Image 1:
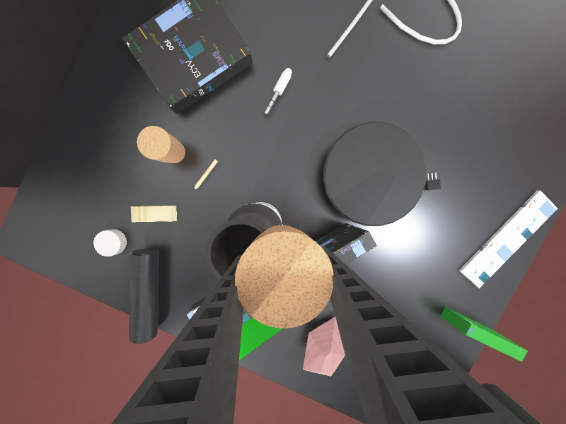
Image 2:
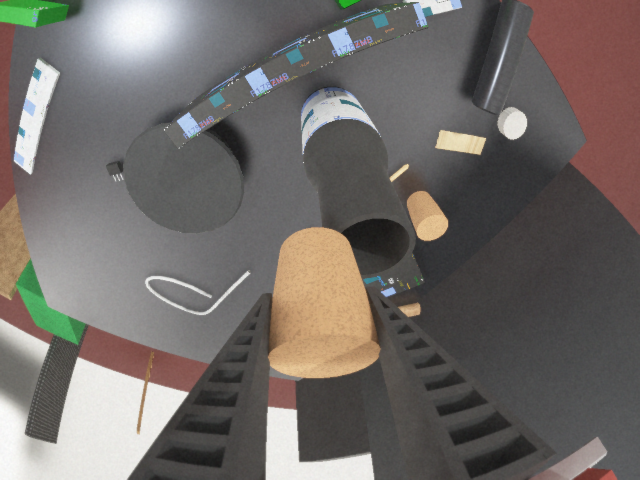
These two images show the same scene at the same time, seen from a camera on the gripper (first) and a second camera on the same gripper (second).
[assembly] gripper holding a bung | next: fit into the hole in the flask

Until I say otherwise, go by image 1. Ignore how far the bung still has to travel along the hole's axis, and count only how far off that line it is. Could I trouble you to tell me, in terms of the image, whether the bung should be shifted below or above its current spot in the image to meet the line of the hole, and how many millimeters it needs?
Below, 2 mm
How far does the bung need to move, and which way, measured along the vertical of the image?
2 mm toward the bottom
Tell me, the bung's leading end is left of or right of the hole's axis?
Right
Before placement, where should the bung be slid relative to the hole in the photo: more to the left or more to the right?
It should be slid more to the left.
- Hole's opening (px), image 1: (240, 253)
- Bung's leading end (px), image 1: (281, 250)
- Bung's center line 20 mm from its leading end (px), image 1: (282, 260)
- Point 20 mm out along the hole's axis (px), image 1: (233, 264)
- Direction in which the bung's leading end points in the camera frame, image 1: [-0.03, -0.06, 1.00]
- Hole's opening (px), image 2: (371, 249)
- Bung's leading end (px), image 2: (315, 254)
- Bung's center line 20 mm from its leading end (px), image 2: (319, 294)
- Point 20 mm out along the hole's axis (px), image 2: (381, 287)
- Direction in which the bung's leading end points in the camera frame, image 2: [-0.07, -0.69, 0.72]
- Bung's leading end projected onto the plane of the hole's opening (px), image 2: (315, 252)
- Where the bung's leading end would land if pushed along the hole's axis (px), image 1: (281, 250)
